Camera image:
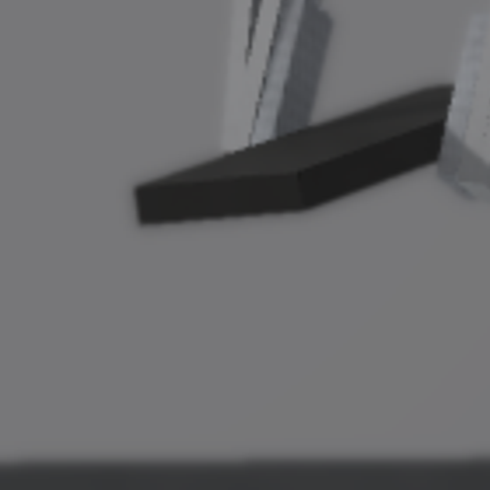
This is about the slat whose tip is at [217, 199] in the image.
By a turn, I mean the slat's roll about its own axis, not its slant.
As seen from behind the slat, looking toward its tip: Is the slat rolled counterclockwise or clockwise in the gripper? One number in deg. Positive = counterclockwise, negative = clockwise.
-12
